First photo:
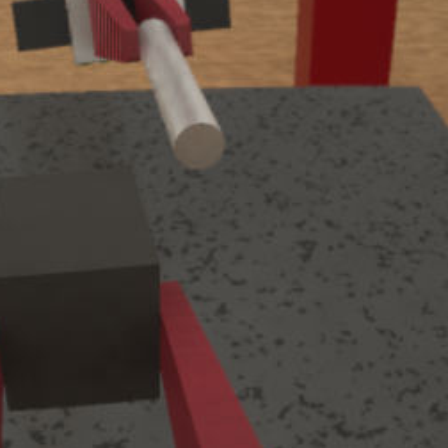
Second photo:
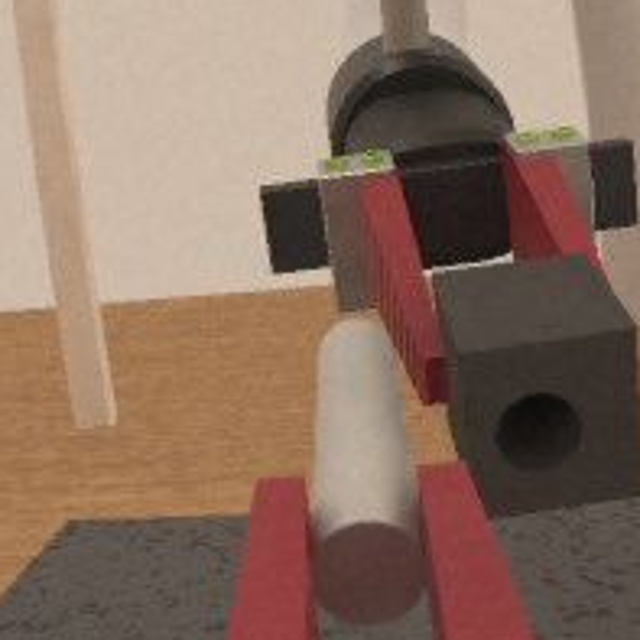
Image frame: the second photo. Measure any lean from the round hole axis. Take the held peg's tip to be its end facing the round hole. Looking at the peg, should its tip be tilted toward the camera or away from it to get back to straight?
toward
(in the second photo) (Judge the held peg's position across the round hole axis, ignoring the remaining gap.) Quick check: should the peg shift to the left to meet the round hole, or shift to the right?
It should shift to the right.
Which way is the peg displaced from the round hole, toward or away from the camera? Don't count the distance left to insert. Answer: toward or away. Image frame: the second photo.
toward
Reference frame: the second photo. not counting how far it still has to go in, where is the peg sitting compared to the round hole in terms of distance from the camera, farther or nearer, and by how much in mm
nearer, 21 mm
